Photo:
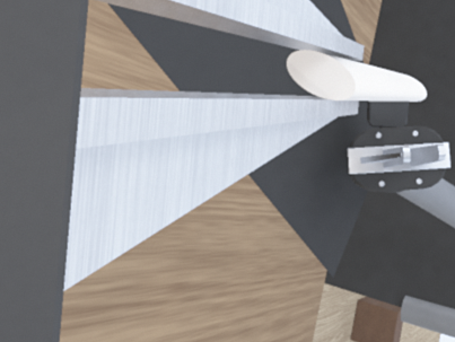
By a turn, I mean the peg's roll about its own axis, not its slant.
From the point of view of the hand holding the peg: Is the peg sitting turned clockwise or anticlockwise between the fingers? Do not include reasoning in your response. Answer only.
Clockwise

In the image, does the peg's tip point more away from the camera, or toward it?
Away
